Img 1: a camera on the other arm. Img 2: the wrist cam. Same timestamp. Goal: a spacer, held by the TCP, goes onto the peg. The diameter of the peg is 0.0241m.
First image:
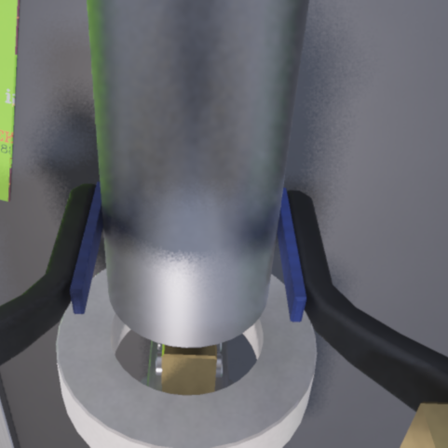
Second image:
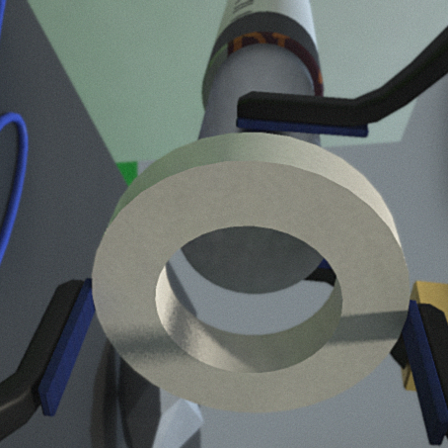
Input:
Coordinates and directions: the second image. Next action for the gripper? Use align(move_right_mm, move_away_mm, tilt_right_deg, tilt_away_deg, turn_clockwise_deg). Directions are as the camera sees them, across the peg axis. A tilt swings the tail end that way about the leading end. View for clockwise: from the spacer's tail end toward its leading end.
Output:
align(0.0, 0.0, 0, 0, 0)
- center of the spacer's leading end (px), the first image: [186, 329]
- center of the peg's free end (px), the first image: [188, 284]
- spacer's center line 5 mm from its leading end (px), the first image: [186, 350]
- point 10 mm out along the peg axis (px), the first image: [186, 329]
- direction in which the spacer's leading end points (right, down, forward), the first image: [0.02, -0.83, -0.55]
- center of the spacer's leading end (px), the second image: [250, 270]
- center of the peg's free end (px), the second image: [253, 232]
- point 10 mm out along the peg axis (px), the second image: [250, 269]
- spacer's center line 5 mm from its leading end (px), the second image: [249, 291]
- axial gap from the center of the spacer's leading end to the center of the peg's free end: 10.0 mm
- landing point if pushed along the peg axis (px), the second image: [253, 232]
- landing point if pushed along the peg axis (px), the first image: [188, 284]
